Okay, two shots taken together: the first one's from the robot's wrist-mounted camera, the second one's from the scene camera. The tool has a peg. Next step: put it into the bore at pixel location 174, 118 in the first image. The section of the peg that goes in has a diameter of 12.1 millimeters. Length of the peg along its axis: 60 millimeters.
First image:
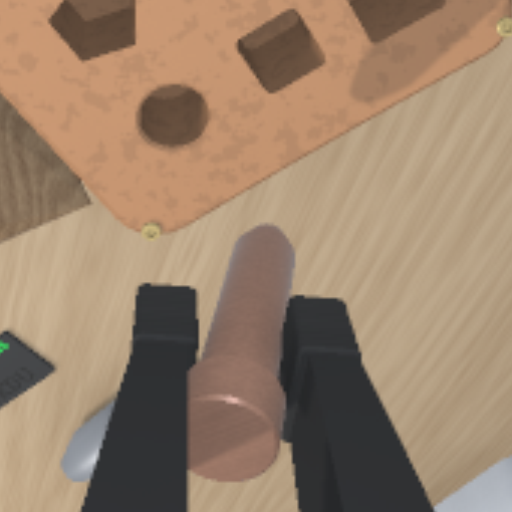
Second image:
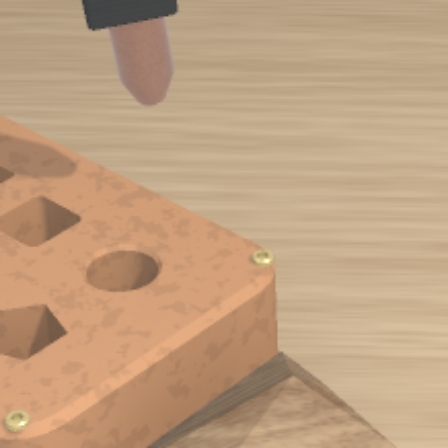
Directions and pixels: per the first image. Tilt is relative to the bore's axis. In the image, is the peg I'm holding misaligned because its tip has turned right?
Yes
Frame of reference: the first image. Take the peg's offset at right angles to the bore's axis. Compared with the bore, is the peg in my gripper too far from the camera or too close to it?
It's too far from the camera.
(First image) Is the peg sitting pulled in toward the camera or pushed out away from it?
Pushed out away from the camera, 15 mm.
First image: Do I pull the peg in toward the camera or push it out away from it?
Pull it in toward the camera, 15 mm.
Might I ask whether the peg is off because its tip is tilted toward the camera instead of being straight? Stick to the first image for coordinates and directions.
No
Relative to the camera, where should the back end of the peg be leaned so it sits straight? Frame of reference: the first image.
Away from the camera
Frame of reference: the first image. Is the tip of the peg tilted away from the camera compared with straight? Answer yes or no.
yes
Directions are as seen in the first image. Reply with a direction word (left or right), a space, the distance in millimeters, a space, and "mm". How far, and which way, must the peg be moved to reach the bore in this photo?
left 13 mm
